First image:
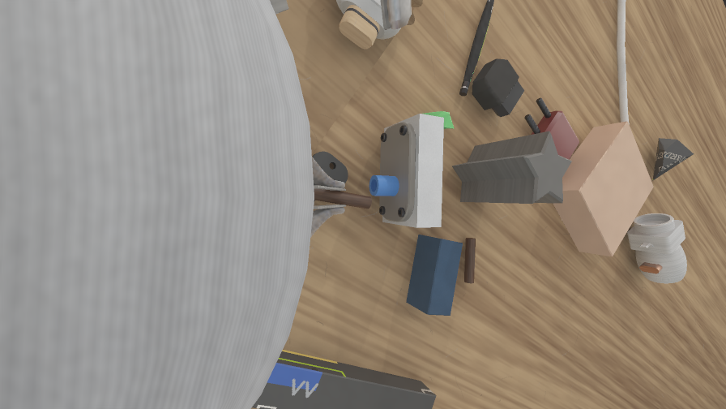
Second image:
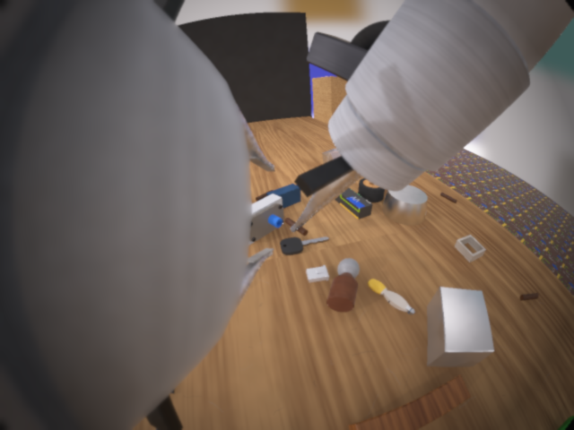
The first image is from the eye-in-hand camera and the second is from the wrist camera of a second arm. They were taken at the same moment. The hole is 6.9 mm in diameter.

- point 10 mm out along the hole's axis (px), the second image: [285, 226]
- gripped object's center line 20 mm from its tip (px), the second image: [298, 228]
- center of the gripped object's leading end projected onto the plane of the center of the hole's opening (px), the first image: [373, 202]
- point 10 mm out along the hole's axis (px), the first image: [356, 184]
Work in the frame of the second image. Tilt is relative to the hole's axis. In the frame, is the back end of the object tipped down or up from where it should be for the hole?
down
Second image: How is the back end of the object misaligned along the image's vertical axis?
Tilted down
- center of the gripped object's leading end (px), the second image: [287, 220]
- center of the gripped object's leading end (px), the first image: [368, 202]
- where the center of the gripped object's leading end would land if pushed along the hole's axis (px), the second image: [285, 219]
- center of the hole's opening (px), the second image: [279, 223]
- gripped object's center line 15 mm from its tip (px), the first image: [342, 198]
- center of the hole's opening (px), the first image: [373, 185]
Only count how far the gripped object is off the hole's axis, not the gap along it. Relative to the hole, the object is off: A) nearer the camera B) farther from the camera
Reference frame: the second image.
B
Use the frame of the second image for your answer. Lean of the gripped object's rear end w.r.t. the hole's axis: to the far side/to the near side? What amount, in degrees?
6° to the near side
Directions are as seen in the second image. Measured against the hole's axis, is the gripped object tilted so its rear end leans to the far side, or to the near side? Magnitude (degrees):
6° to the near side
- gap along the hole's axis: 3 mm
